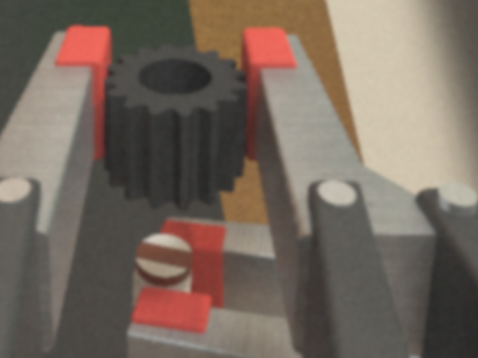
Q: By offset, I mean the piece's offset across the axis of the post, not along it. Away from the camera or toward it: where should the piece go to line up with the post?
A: Away from it

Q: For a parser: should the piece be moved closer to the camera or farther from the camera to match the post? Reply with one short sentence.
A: It should be moved farther from the camera.

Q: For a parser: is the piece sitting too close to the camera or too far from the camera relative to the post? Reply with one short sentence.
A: It is too close to the camera.

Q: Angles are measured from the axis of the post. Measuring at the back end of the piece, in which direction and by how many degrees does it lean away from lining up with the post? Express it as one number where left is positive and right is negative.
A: +3°

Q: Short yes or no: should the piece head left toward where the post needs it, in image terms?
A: Yes
